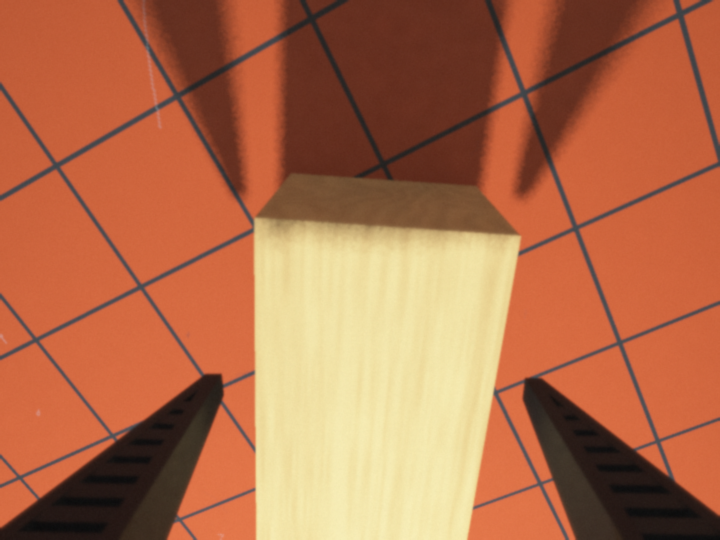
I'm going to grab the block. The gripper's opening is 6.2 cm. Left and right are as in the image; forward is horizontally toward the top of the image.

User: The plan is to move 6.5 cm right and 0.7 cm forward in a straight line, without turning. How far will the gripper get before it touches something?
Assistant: About 0.9 cm
